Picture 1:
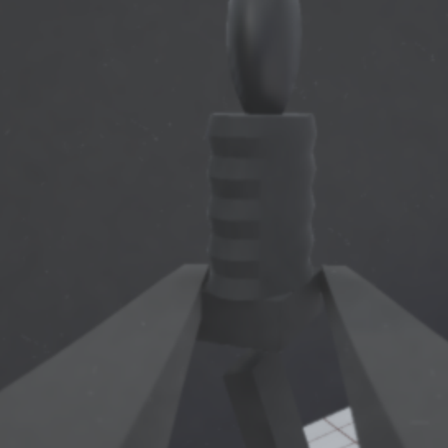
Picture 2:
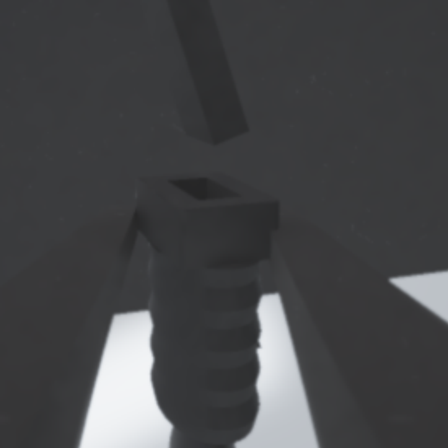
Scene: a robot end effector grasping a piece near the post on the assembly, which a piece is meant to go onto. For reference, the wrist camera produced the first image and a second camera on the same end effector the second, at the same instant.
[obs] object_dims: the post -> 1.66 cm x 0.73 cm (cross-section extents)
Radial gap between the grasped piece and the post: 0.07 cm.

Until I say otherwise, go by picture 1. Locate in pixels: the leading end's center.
(261, 325)
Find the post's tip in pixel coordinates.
(250, 358)
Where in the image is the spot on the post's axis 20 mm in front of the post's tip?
(223, 276)
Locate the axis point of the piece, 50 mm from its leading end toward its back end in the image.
(264, 89)
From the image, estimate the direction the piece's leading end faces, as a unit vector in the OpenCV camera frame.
[-0.02, 0.98, 0.22]
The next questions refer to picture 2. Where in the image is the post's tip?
(215, 133)
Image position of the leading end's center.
(202, 188)
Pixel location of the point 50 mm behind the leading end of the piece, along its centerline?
(202, 422)
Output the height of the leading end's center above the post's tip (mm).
8.0 mm
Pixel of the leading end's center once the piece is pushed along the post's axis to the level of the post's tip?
(189, 149)
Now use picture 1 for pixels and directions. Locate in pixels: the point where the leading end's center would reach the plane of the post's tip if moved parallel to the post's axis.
(272, 359)
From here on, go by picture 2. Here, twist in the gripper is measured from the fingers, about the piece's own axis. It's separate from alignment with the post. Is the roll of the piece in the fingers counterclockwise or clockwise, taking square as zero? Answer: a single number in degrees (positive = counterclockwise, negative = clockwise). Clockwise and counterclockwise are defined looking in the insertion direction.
-21
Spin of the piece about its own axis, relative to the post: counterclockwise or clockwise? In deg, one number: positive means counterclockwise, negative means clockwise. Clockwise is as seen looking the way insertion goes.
-2
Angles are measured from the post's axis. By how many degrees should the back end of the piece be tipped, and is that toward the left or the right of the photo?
18°, toward the right.
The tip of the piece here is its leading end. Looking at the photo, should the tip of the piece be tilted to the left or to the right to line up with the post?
To the left.
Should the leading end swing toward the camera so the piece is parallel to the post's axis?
yes
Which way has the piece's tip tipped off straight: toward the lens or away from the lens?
Away from the lens, by 4°.
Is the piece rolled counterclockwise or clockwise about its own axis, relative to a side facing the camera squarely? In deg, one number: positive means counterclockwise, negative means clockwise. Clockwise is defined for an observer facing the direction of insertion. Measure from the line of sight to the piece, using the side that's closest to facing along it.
-21
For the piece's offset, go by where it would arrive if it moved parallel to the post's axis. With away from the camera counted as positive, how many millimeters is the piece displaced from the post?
-5.6 mm
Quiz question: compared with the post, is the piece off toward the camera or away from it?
Toward it
